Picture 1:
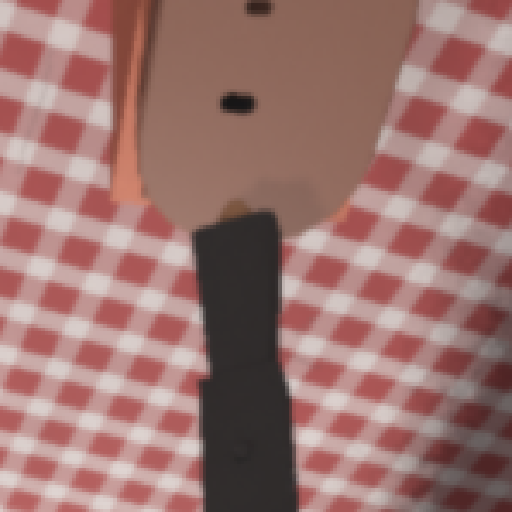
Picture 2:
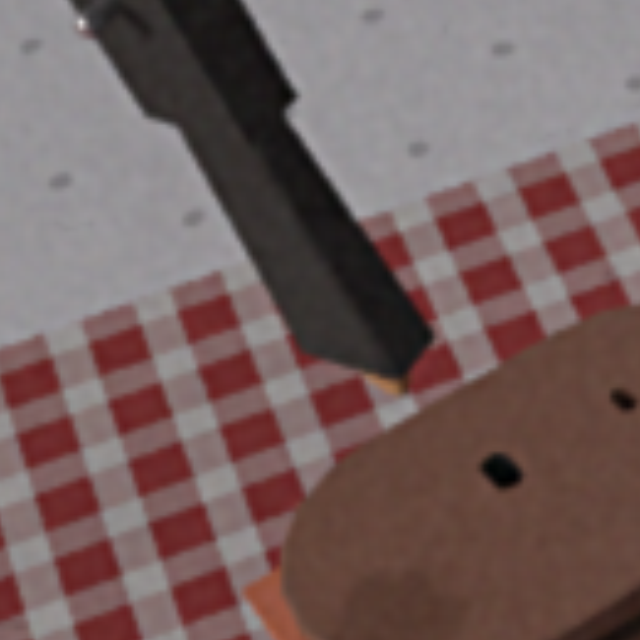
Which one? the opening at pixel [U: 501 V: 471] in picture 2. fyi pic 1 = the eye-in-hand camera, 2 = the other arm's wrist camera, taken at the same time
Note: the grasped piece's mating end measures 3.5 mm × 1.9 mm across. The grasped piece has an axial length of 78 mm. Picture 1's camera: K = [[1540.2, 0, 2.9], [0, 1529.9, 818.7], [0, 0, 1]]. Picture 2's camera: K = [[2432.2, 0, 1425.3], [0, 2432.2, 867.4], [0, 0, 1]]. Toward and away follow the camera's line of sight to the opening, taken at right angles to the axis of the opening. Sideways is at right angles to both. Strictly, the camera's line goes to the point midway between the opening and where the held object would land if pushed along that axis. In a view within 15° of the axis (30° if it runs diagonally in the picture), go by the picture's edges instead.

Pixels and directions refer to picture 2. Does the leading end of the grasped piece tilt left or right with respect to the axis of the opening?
Right
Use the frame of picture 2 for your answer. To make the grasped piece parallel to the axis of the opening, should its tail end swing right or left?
Right
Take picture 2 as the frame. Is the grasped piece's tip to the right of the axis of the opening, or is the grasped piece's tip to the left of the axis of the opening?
Left
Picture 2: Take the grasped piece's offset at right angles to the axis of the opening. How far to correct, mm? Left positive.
-4 mm
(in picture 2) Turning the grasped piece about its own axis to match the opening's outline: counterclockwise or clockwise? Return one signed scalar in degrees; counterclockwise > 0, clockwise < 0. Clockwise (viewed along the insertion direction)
-26
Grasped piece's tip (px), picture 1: (234, 203)
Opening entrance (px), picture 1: (237, 103)
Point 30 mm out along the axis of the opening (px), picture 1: (248, 293)
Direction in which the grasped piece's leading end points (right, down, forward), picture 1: [0.04, -0.88, 0.48]
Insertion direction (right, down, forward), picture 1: [0.04, -0.86, 0.51]
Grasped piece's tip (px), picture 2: (398, 390)
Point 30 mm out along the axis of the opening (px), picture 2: (341, 161)
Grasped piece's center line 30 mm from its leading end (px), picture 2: (190, 55)
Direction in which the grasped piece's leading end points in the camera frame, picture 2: [0.05, 0.50, 0.87]
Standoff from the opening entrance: 12 mm
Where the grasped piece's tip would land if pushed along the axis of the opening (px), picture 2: (457, 498)
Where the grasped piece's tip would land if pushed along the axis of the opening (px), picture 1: (231, 135)
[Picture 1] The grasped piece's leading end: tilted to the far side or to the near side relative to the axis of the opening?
Near side
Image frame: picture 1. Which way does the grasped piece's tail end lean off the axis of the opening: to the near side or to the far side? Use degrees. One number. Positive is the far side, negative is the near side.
+2
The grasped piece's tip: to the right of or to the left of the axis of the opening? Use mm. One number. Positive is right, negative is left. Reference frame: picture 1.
-1
